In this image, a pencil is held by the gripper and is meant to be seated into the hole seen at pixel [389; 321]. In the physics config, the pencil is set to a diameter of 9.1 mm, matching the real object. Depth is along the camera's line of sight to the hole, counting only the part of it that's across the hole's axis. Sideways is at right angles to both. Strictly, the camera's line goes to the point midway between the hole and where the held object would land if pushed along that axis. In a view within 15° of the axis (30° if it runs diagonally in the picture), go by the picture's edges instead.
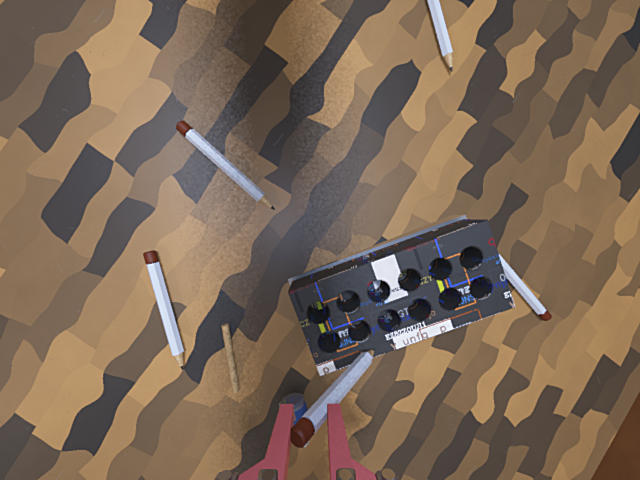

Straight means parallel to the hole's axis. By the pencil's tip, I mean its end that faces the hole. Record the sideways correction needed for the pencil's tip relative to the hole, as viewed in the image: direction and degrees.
Left, 28.0°
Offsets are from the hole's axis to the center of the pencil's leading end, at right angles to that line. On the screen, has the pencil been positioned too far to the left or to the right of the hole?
It has been positioned too far to the left.
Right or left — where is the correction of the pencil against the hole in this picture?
Right
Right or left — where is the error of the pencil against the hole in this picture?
Left
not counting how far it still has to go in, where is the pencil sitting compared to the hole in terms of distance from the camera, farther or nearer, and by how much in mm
farther, 13.2 mm
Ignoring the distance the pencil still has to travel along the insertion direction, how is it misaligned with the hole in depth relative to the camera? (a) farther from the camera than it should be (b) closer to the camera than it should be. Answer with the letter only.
a
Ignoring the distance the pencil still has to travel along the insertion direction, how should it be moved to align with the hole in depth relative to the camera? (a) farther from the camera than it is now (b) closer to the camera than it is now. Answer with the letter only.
b
